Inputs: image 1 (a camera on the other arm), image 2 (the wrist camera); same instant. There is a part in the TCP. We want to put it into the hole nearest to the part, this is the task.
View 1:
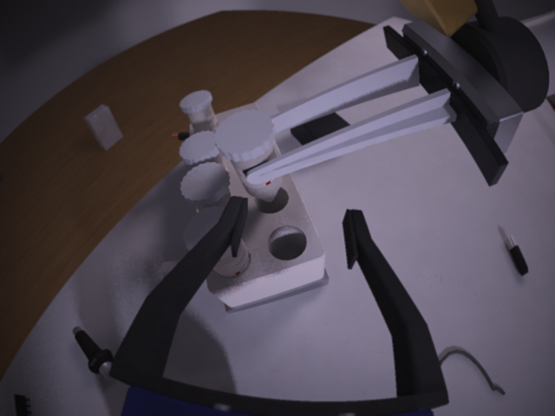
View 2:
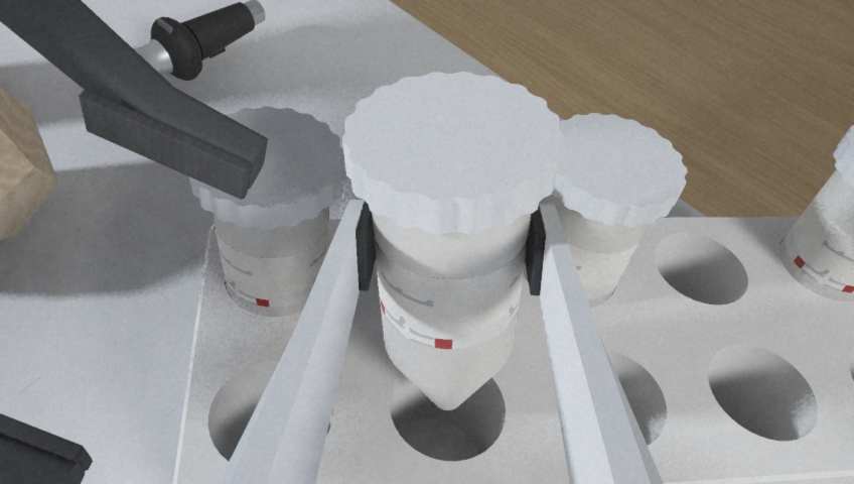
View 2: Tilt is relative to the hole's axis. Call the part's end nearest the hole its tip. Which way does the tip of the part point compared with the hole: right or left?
Right

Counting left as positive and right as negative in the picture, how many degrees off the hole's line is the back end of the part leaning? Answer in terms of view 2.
8°

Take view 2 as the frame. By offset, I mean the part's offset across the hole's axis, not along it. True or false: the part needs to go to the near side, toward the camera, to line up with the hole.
True
